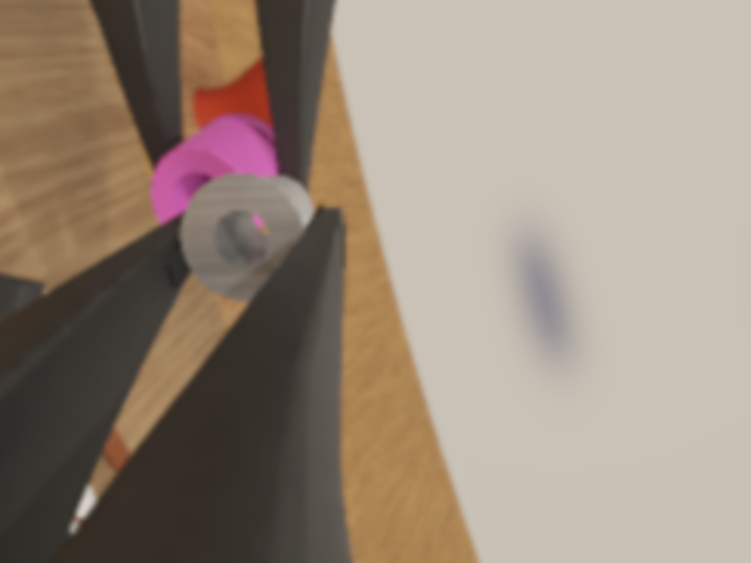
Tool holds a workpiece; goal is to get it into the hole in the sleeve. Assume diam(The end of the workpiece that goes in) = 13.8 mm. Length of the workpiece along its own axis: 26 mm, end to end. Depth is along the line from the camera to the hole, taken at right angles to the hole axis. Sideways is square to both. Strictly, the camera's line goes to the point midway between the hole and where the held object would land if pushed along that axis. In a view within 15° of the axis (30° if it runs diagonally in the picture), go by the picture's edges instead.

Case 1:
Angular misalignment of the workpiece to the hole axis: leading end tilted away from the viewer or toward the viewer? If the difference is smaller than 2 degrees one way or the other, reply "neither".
away
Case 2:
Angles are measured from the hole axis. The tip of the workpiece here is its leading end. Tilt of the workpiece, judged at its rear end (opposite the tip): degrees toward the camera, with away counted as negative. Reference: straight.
18.9°
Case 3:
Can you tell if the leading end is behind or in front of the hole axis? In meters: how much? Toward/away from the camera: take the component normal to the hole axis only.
0.0185 m in front
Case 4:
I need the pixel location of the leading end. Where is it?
(275, 214)
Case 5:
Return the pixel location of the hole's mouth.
(201, 204)
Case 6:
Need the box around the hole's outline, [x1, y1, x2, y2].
[171, 172, 231, 236]
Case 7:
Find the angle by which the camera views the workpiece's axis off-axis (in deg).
14.0
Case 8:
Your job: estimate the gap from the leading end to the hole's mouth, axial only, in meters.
0.0110
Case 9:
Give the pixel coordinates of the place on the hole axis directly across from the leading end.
(176, 228)
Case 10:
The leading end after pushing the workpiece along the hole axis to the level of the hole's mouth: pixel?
(295, 190)
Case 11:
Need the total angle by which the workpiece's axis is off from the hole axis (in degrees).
19.6
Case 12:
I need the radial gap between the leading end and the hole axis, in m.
0.0217
